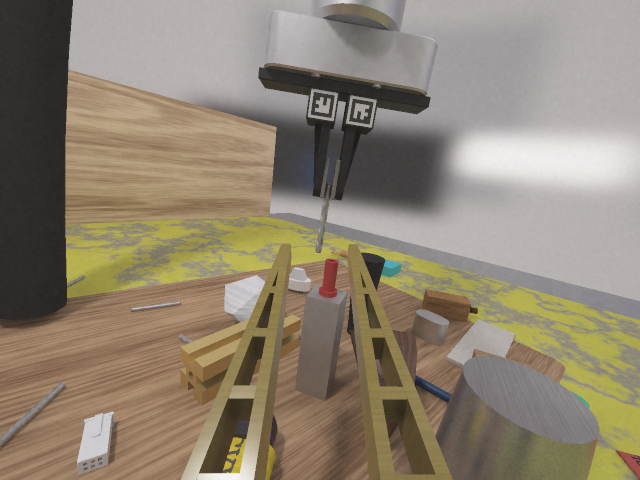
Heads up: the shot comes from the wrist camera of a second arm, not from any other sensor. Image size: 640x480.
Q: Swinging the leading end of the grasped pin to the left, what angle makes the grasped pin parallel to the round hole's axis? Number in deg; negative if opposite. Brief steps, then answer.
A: Leading end at [318, 252]
30 mm back along its center line: [325, 208]
If it were straight, that would be at [323, 208]
The difference has a component of 1.6 px to the right
At about 1.53 px/mm, that's 1.6 / 1.53 = 1.0 mm
Its rear end leans asin(1.0 / 30) = 2° that way, so its leading end points to the left
So: -2
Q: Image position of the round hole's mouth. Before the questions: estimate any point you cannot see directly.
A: [332, 260]
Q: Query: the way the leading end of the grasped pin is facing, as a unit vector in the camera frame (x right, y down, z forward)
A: [-0.16, 0.96, 0.22]
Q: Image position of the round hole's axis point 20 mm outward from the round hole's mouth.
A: [335, 232]
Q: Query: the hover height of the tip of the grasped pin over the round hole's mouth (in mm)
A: 6.3 mm
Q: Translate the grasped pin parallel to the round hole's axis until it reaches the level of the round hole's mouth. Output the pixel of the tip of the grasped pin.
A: [317, 261]
